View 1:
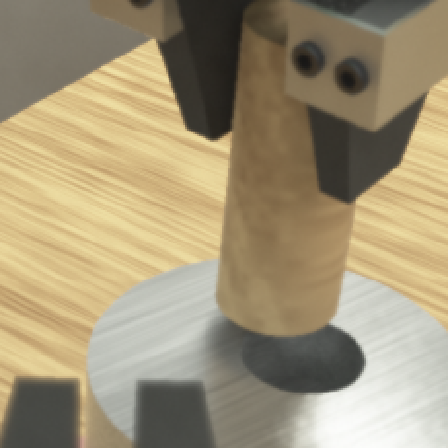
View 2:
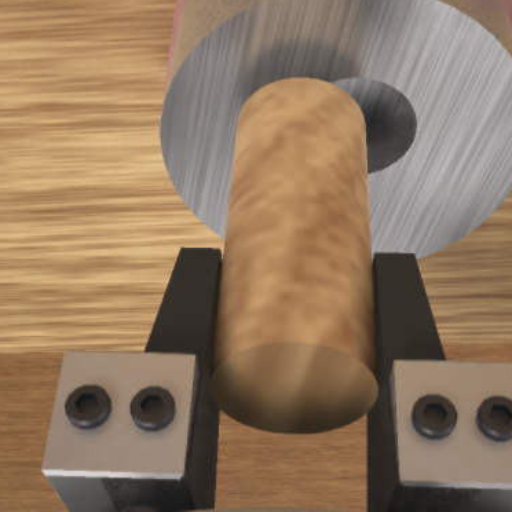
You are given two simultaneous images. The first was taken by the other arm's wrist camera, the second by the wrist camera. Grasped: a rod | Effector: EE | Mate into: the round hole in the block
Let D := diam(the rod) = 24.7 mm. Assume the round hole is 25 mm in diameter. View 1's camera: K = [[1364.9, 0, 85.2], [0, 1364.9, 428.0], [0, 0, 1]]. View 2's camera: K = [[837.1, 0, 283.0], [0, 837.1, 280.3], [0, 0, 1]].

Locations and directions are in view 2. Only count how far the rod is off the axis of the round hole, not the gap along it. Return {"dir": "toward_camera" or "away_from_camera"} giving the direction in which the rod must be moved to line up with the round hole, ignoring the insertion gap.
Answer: {"dir": "away_from_camera"}
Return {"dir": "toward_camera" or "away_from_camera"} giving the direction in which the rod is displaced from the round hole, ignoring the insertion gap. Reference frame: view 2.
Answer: {"dir": "toward_camera"}
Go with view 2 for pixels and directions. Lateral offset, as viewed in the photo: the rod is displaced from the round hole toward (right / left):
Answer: Left
